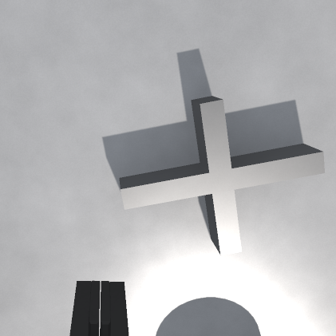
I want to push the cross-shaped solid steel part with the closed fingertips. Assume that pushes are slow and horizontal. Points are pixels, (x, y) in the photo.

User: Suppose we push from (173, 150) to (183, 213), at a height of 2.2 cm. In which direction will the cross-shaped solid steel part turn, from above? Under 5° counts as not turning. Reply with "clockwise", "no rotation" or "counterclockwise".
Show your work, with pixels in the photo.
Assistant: In the photo, it goes mostly down.
The center of mass is at (216, 175). Projected to the push's height, it's at (219, 178).
The push's line passes left of the center of mass.
Pushing down, left of the center of mass, turns it counterclockwise.
Answer: counterclockwise
